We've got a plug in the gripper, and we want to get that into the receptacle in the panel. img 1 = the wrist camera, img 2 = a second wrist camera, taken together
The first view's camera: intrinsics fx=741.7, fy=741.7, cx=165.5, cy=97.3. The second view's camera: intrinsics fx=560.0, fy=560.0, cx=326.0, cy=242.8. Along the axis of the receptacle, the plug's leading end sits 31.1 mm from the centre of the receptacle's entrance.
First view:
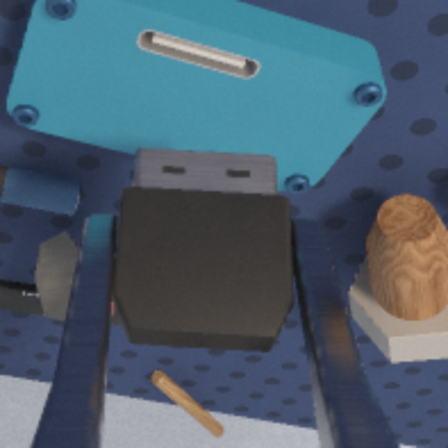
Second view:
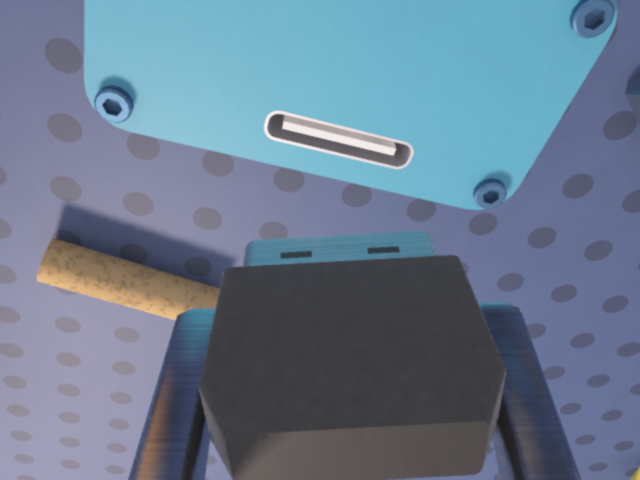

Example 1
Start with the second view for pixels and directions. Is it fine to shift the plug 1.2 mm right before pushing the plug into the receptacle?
No. Swing the plug's tail end 8° farther from the camera, pivoting on its leading end. Roll it 18° clockwise, as seen from its tail end. Then make that move, and push it straight in.
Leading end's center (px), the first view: (205, 157)
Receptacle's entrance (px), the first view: (199, 54)
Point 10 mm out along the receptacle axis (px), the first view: (199, 85)
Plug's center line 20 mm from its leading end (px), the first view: (203, 249)
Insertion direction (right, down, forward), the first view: [0.03, -0.71, 0.70]
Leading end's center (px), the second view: (338, 248)
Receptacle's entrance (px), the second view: (340, 140)
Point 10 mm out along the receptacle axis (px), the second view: (341, 169)
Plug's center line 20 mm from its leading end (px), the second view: (346, 337)
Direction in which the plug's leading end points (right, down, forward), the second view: [-0.03, -0.54, 0.84]
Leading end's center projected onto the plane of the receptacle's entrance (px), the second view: (333, 143)
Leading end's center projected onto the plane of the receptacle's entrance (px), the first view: (204, 53)
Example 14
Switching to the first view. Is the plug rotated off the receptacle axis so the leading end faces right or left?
Right
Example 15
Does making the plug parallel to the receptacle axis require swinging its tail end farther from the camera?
No
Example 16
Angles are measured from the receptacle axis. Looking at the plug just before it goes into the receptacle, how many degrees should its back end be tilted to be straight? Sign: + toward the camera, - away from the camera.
+8°
